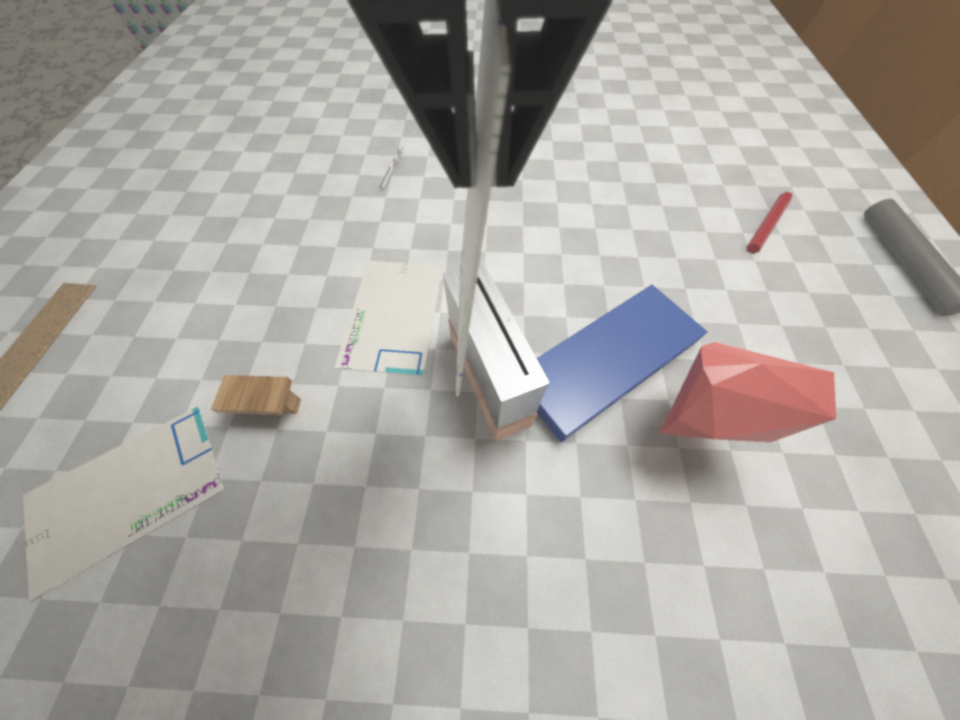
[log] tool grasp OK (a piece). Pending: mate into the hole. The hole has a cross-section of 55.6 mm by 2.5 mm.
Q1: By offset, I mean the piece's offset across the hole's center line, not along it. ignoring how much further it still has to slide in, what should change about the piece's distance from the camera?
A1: make it farther
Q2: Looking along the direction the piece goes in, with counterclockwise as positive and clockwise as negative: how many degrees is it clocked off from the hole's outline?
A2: -22°
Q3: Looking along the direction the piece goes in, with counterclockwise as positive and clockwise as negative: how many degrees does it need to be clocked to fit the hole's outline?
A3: 22°
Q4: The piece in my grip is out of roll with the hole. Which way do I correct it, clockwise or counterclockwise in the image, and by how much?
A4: Counterclockwise, by 22°.
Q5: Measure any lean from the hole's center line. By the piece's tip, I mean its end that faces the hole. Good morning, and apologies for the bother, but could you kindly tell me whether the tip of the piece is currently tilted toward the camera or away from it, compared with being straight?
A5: Toward
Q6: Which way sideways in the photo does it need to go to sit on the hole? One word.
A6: right
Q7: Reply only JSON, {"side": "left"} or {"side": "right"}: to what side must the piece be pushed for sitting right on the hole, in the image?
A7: {"side": "right"}
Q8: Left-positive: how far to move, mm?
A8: -16 mm
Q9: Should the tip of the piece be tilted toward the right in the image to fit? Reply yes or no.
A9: yes
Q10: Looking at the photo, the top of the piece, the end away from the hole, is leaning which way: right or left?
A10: right
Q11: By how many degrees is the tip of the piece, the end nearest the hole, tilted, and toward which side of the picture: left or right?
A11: 7° to the left
